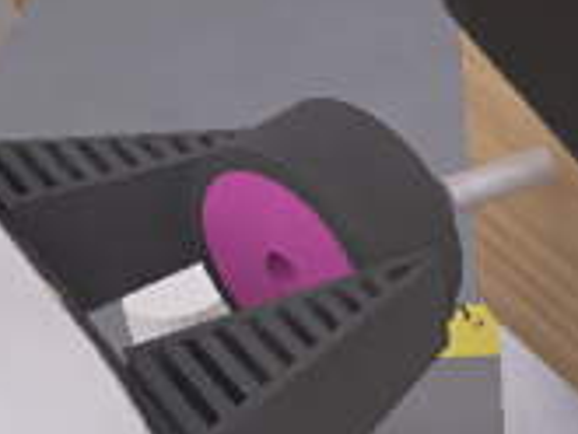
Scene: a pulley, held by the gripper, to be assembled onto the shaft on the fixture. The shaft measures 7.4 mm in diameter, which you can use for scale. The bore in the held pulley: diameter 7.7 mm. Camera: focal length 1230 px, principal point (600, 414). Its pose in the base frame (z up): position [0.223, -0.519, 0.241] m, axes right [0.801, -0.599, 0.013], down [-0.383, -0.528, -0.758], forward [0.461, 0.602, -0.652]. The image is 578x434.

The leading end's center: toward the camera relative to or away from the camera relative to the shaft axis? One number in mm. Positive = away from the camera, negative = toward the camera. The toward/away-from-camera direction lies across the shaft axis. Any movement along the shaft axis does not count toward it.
0

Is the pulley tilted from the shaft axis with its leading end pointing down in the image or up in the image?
up

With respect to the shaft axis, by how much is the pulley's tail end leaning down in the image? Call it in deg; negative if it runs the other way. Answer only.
12

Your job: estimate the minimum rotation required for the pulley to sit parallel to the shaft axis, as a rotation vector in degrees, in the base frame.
[0, 1, -20]

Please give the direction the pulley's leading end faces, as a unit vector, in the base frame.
[0.94, 0.34, 0.02]

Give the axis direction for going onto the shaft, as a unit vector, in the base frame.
[1.00, 0.00, 0.00]

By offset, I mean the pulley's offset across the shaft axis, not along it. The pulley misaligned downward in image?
No

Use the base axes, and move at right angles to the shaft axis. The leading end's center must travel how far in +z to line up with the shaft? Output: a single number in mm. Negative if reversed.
-1

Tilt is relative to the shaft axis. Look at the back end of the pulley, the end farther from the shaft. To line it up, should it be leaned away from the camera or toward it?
Away
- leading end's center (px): (366, 215)
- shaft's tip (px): (445, 199)
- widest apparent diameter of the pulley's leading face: 258 px
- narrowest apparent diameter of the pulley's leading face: 149 px
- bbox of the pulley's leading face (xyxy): [273, 96, 466, 324]
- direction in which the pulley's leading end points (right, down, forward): [0.55, -0.55, 0.62]
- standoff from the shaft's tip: 16 mm
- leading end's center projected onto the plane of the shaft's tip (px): (440, 190)
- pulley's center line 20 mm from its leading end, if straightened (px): (265, 251)
